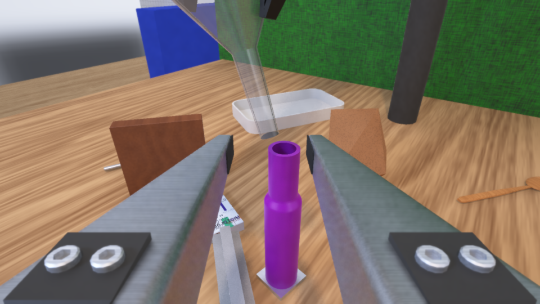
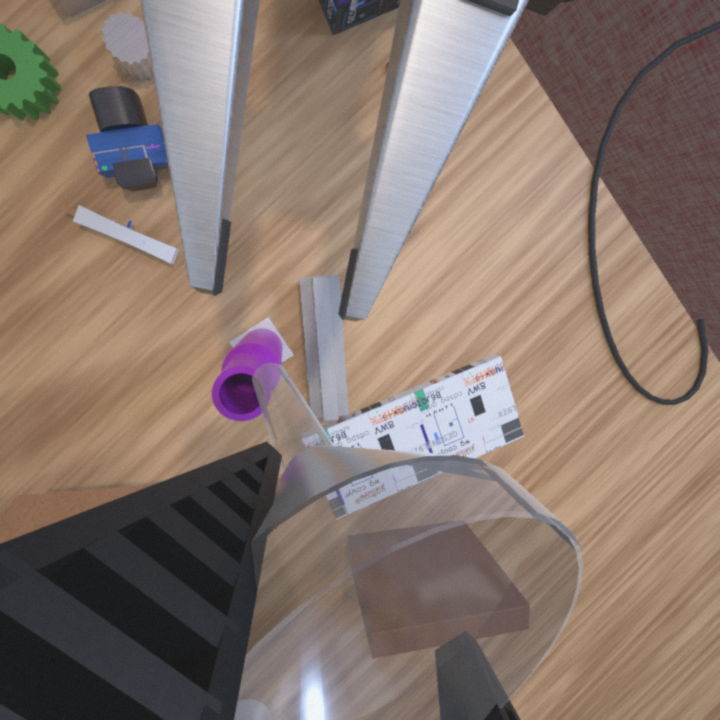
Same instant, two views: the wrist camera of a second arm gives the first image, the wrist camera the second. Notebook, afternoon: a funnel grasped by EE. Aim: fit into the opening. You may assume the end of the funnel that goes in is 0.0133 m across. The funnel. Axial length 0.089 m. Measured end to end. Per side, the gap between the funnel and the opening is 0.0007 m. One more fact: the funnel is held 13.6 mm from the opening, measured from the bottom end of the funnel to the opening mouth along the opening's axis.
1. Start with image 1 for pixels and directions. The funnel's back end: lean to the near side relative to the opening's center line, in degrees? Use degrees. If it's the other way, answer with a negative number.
-12.0

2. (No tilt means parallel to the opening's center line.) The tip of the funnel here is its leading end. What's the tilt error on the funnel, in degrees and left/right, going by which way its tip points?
16.3° right

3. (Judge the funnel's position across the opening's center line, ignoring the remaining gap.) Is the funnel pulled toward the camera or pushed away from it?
pulled

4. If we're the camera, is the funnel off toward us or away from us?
toward us

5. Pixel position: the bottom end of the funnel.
(269, 135)

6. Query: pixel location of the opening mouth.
(284, 148)

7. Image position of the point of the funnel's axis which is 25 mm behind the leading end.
(256, 91)

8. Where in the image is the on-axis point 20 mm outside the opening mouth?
(285, 117)

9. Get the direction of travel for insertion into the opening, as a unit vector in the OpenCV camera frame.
[0.00, 0.86, 0.50]

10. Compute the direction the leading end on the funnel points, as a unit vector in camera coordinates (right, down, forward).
[0.28, 0.91, 0.29]

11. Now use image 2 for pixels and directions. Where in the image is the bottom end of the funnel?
(269, 378)

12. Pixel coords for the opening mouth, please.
(241, 394)

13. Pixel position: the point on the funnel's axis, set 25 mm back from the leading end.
(289, 420)

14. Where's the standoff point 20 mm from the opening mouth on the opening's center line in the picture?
(233, 410)

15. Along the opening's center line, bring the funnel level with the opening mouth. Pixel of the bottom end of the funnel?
(271, 370)

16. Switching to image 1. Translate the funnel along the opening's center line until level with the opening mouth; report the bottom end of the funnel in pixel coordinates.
(269, 156)
